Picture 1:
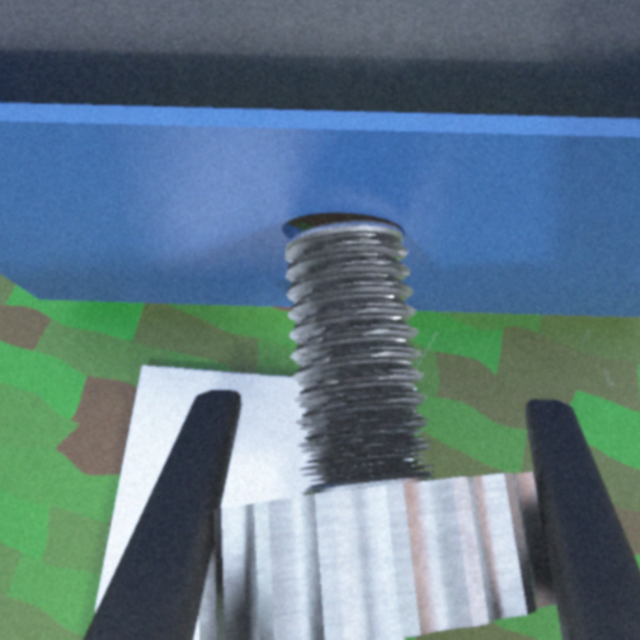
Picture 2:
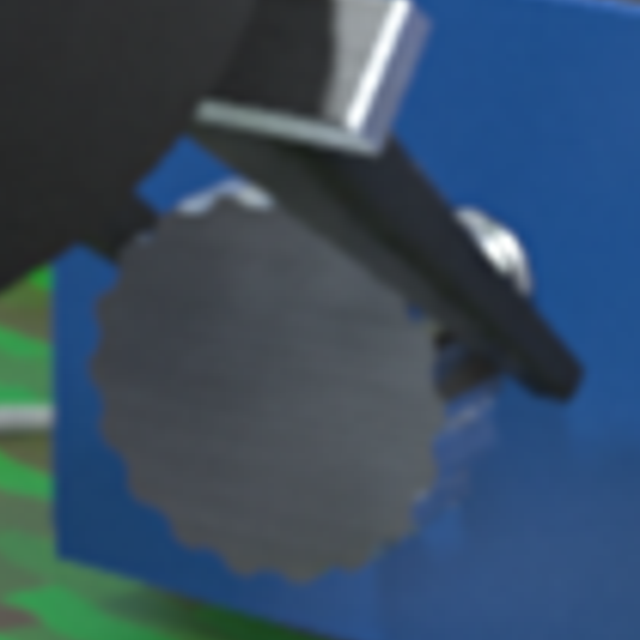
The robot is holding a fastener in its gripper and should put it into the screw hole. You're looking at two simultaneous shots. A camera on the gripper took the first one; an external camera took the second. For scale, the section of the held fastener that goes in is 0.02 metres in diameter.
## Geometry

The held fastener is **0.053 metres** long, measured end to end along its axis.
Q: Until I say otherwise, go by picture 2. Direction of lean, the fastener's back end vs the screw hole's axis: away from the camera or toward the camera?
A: toward
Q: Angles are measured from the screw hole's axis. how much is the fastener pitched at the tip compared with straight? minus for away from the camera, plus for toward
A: -7°
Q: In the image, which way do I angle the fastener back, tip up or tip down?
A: Tip down
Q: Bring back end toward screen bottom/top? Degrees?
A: Toward screen top, 4°
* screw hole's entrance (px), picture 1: (343, 232)
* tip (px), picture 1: (344, 239)
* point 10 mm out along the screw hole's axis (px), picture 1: (340, 293)
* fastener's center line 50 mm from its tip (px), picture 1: (379, 595)
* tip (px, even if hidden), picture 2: (464, 281)
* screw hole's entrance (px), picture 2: (468, 285)
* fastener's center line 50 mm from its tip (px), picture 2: (274, 385)
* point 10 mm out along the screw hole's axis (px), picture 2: (424, 302)
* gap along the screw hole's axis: 1.4 mm
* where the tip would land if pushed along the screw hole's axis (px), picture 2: (470, 279)
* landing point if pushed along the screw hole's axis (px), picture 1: (344, 231)
